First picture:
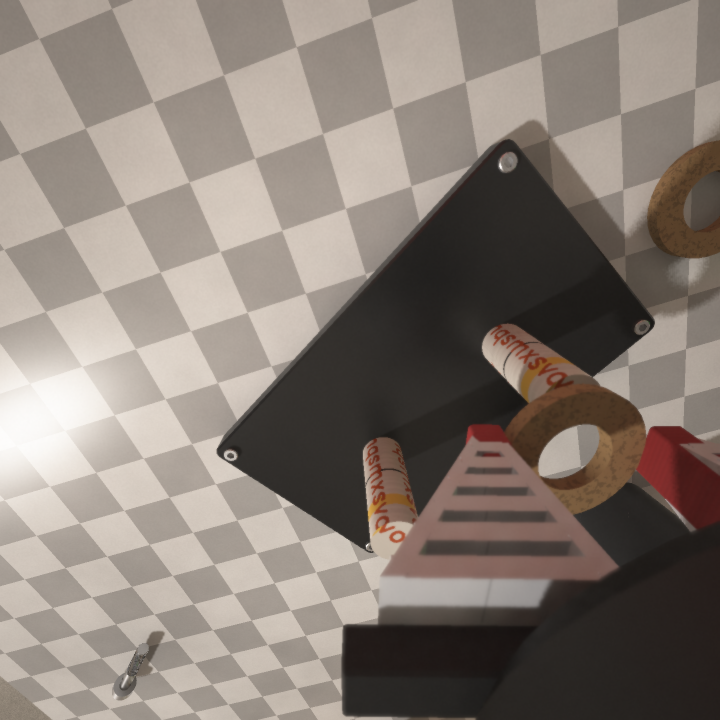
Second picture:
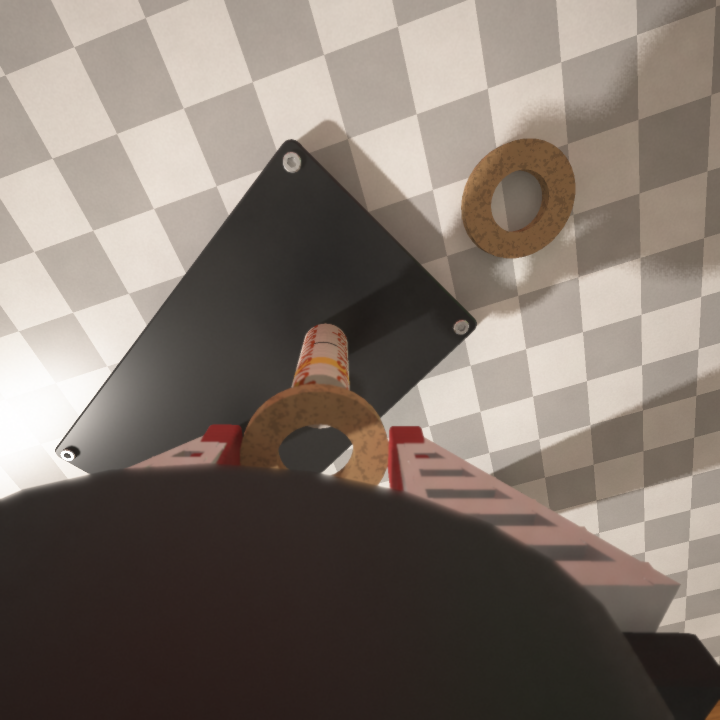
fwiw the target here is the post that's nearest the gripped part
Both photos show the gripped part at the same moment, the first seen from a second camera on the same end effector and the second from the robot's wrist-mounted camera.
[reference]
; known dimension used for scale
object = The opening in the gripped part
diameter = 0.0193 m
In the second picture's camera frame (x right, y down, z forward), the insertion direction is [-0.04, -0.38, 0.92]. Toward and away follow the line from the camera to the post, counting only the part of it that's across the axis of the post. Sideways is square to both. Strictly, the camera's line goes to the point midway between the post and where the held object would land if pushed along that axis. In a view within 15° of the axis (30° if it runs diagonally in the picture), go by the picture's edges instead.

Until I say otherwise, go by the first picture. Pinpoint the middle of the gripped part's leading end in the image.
(563, 447)
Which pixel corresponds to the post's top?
(571, 402)
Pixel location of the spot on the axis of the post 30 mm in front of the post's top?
(668, 484)
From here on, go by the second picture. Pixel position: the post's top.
(319, 402)
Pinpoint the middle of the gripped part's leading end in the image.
(316, 447)
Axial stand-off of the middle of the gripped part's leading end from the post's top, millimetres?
3 mm
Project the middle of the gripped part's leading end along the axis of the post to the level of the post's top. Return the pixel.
(316, 440)
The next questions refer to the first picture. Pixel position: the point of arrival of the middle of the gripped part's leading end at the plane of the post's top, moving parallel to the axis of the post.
(557, 440)
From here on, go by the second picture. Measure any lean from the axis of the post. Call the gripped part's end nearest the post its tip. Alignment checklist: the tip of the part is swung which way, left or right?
left
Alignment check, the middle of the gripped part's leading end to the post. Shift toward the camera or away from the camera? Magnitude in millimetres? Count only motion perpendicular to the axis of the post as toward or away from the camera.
toward, 12 mm
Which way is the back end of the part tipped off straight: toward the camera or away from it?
The back end is tipped toward the camera.
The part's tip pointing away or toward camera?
away
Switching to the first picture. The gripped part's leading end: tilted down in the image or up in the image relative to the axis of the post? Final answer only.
down
